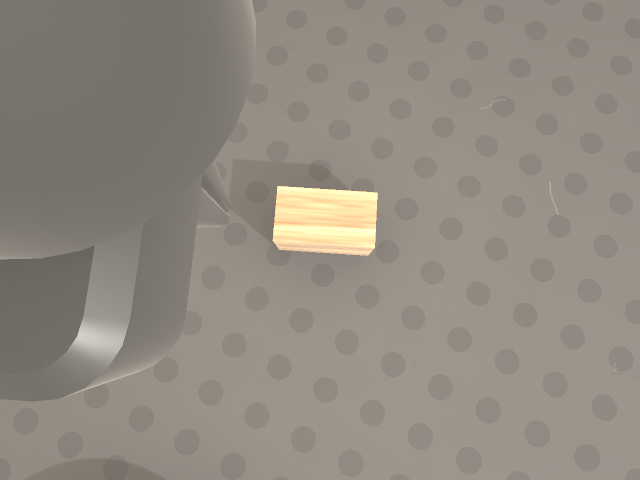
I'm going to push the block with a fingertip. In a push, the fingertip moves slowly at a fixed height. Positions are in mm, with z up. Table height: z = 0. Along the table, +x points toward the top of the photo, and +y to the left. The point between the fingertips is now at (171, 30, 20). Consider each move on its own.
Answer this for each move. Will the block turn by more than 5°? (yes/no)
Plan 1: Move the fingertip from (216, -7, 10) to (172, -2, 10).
yes
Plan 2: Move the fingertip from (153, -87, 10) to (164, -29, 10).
no
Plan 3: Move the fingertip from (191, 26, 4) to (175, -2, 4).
no
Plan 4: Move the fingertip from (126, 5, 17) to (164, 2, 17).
yes
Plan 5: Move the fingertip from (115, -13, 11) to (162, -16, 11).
no
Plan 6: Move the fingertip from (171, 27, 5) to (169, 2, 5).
no
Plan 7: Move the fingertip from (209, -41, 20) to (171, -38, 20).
yes
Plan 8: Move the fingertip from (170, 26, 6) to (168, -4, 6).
no
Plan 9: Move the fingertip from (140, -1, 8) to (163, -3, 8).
yes
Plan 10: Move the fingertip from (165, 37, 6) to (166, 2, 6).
no
